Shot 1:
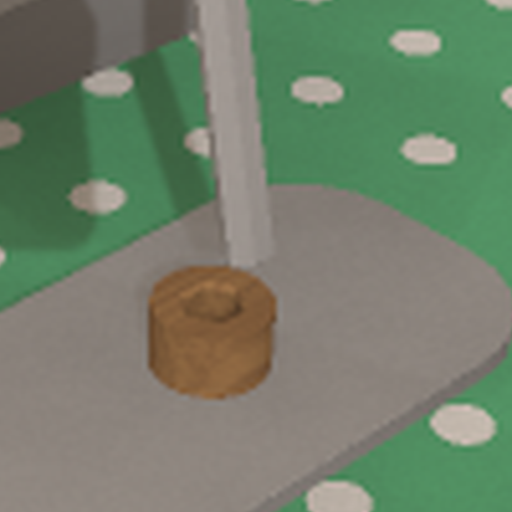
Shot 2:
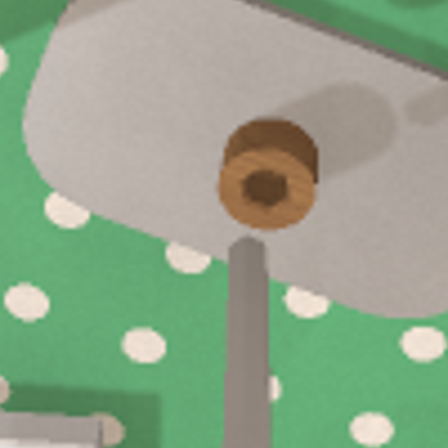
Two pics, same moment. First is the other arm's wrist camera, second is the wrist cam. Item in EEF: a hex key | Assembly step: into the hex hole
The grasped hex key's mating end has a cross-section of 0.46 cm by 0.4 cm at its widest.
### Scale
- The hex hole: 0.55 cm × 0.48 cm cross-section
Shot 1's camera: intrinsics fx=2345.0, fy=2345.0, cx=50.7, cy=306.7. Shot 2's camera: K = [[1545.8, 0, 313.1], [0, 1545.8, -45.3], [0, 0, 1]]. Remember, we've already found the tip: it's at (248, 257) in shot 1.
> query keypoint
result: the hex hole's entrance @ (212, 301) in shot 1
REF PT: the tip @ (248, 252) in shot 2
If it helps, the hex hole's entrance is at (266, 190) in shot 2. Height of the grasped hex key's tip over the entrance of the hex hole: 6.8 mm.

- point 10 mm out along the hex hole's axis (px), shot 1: (218, 208)
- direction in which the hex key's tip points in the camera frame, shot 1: [0.14, 0.89, 0.43]
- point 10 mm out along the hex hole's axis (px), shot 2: (258, 243)
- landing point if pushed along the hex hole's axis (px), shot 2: (254, 215)
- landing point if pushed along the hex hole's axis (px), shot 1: (244, 321)
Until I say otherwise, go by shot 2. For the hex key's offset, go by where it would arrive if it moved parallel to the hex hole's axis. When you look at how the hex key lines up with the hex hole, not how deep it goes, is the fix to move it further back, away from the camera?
No
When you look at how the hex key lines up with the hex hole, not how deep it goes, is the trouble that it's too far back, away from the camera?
Yes
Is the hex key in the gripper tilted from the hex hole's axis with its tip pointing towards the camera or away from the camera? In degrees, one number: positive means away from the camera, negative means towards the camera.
13
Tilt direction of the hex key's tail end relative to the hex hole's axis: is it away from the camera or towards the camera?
towards
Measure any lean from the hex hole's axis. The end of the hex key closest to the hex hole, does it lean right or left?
It leans left.
